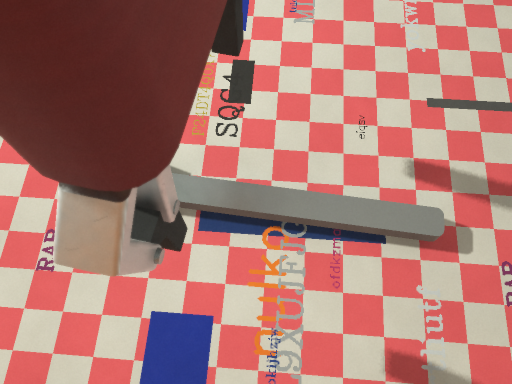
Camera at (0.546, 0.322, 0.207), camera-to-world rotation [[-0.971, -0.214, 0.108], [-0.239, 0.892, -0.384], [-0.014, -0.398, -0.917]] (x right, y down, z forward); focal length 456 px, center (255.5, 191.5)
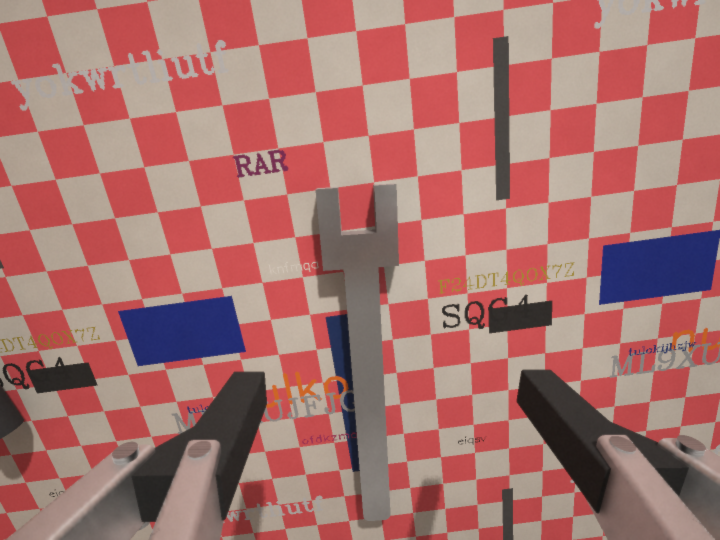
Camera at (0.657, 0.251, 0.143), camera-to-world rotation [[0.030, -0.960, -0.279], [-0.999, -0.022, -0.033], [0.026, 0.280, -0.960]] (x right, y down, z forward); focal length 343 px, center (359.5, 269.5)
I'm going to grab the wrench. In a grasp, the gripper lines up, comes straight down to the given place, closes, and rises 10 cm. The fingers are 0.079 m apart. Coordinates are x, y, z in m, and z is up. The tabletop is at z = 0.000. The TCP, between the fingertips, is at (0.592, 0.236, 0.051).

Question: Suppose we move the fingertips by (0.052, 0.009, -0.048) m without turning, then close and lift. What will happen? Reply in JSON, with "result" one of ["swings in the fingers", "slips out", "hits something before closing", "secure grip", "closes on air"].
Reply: {"result": "secure grip"}

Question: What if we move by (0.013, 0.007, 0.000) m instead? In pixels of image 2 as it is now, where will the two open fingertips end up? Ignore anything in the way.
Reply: (240, 351) and (502, 349)

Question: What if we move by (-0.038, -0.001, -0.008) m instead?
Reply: (279, 466) and (495, 463)

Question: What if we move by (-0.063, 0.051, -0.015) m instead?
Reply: (153, 500) and (351, 496)

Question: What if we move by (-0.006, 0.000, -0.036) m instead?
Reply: (286, 347) and (475, 346)

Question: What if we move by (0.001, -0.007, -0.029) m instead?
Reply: (302, 340) and (501, 339)
